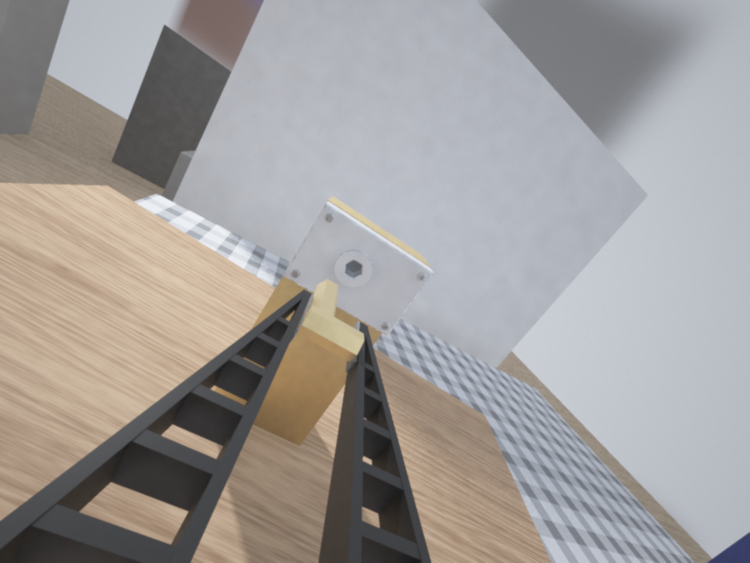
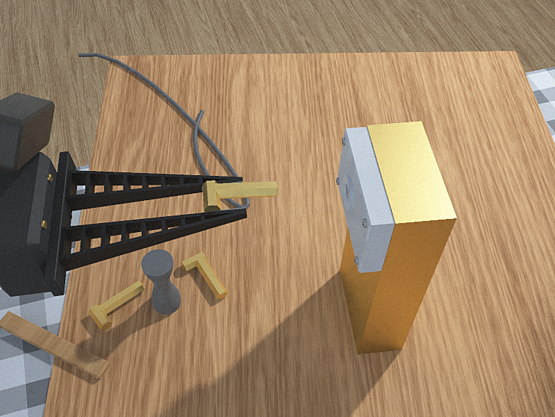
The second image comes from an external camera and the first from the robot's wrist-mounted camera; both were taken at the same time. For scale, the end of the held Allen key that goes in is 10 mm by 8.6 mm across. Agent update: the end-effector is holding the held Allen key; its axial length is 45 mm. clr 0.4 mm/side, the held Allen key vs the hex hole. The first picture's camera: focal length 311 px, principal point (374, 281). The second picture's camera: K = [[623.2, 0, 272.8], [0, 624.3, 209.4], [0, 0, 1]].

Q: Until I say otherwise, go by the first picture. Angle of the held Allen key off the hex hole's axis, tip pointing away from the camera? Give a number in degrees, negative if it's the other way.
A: 4

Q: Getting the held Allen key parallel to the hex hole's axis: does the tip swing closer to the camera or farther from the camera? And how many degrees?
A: 4° closer

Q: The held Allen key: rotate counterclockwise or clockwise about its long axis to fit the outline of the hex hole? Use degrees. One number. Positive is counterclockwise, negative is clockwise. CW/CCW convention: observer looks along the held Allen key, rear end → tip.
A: 0
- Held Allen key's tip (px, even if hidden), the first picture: (327, 289)
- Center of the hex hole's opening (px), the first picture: (353, 269)
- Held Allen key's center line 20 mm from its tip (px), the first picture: (323, 305)
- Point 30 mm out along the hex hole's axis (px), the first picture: (351, 287)
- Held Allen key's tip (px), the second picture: (276, 189)
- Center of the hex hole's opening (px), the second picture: (346, 192)
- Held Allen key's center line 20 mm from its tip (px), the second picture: (244, 190)
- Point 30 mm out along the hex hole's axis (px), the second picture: (297, 196)
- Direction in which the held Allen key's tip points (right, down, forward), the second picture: [0.99, -0.04, 0.14]
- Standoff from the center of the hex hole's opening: 41 mm
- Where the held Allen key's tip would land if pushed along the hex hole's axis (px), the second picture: (342, 183)
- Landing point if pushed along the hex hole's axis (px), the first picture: (335, 264)

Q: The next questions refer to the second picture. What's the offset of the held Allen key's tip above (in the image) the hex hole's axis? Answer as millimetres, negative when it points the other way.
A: 6

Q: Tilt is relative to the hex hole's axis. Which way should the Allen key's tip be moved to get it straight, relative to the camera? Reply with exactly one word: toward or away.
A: toward

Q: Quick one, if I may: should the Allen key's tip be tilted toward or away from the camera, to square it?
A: Toward
